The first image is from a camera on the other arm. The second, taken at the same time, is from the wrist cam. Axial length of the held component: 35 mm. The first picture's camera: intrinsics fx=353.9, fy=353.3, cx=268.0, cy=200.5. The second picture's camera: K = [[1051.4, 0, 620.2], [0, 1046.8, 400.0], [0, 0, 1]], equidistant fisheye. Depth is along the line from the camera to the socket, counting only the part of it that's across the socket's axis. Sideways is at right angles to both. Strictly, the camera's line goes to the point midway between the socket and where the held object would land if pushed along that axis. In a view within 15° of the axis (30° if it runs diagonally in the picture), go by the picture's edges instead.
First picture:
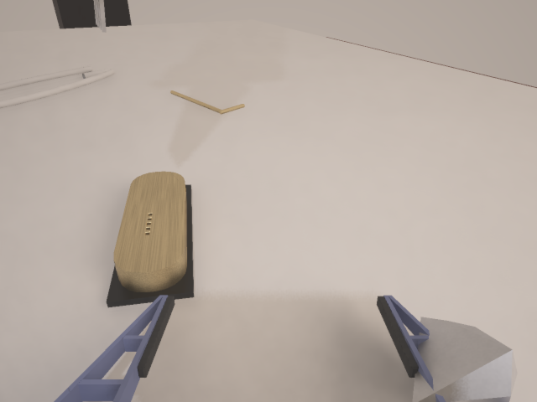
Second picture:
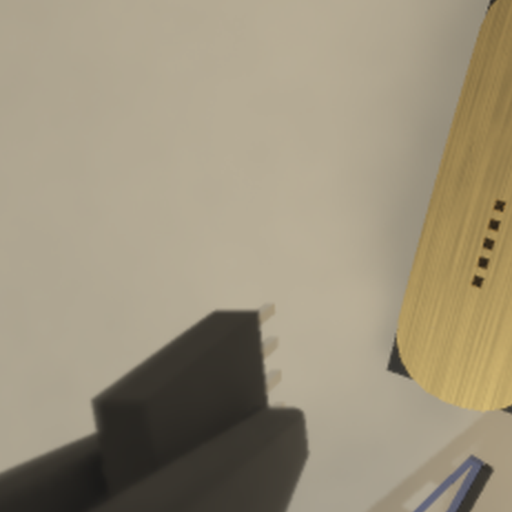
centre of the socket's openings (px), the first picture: (148, 223)
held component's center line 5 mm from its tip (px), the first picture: (99, 10)
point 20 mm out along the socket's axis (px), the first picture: (141, 185)
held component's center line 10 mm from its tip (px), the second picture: (244, 407)
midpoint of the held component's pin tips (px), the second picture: (276, 374)
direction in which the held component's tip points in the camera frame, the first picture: [-0.15, 0.84, 0.51]
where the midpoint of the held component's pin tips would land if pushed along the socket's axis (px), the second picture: (469, 240)
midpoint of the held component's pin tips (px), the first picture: (100, 28)
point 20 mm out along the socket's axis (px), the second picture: (457, 266)
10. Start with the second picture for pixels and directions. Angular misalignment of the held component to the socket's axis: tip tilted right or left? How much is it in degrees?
7 degrees left
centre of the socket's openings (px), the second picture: (488, 244)
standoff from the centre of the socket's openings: 79.2 mm
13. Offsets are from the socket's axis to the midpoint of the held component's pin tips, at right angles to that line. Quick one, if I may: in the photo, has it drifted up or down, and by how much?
Up, 0.6 mm
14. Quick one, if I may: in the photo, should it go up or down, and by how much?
Down, 0.6 mm
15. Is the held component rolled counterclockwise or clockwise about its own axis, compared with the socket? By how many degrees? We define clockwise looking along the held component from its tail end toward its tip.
18 degrees counterclockwise
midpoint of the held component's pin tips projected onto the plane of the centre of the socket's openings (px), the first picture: (141, 224)
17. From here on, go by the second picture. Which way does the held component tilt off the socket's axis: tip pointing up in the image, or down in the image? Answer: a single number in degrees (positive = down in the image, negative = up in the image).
-1
